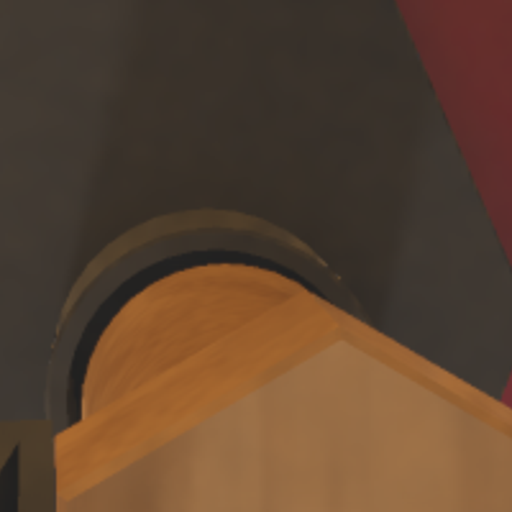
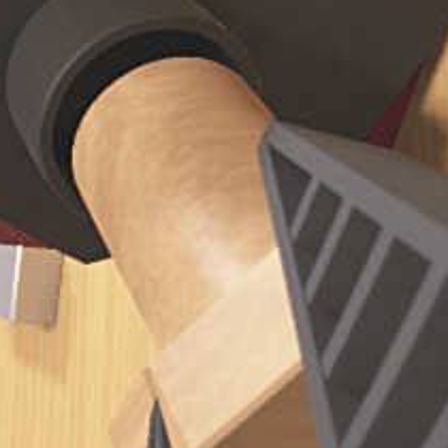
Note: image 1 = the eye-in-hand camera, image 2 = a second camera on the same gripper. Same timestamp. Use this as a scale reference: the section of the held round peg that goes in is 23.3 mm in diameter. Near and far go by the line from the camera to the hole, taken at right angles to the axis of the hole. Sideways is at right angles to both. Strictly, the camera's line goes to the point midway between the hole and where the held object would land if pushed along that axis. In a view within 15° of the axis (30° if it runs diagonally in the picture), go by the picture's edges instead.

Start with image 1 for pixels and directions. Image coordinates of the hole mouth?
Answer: (218, 403)
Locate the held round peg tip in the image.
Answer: (223, 404)
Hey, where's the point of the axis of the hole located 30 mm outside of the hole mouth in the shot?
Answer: (244, 503)
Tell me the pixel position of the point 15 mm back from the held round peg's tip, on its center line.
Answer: (246, 454)
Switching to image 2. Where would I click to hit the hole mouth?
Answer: (153, 126)
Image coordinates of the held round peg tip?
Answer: (163, 138)
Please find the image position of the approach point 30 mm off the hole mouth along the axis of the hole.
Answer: (259, 258)
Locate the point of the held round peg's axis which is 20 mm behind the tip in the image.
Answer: (224, 231)
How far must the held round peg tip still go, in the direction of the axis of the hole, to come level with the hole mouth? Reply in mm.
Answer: 2 mm
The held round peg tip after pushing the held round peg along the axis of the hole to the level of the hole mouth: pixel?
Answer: (156, 129)
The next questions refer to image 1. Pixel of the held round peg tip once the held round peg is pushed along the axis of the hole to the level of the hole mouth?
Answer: (222, 398)
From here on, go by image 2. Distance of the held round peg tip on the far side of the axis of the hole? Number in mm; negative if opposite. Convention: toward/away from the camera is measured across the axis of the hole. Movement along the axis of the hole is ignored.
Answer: 1
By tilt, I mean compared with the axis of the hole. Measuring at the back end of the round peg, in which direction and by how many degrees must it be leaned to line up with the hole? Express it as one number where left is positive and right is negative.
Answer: -3°
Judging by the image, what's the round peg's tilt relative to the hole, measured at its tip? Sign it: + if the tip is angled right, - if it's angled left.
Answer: 3°
